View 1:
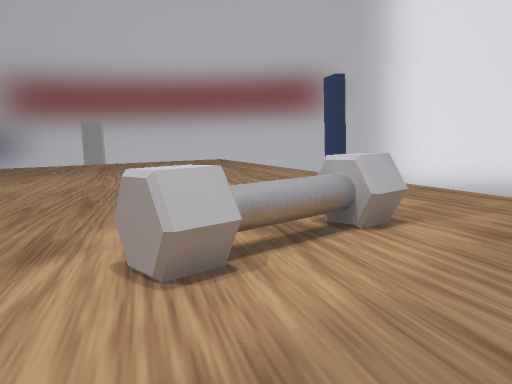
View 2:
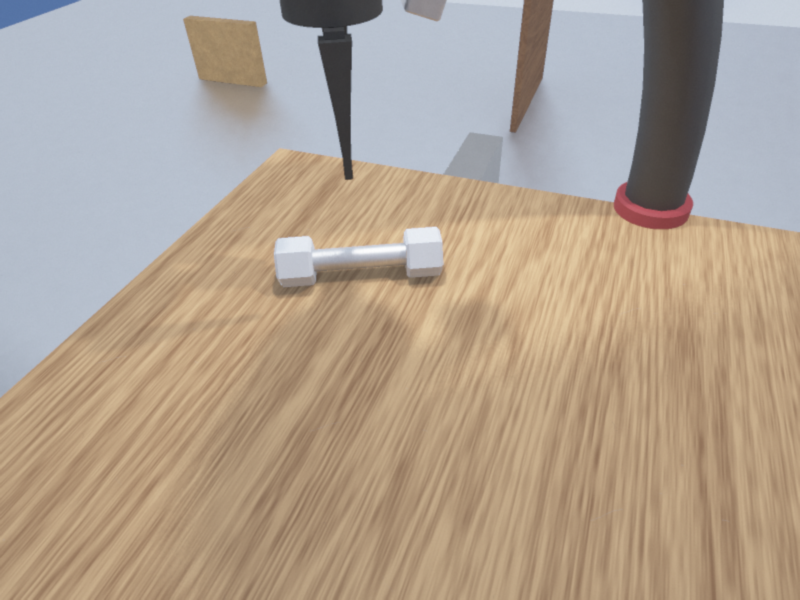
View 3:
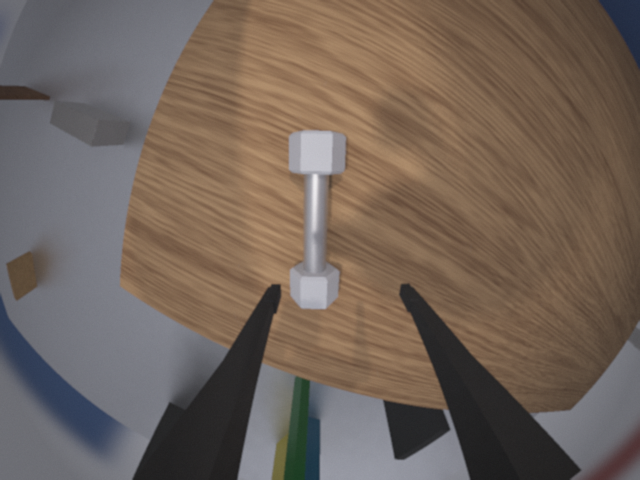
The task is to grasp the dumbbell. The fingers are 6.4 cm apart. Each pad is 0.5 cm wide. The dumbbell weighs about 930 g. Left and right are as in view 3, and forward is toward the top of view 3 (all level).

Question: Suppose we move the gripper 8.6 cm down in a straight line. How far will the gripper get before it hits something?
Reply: All the way
